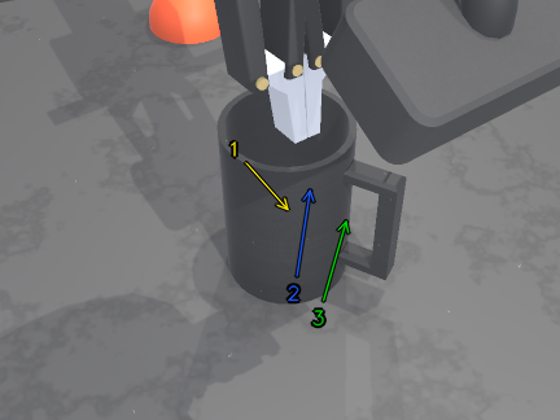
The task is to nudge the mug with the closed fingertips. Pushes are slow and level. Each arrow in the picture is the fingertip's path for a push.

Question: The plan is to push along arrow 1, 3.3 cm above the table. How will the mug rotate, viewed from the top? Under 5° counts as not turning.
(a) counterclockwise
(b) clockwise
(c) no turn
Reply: c
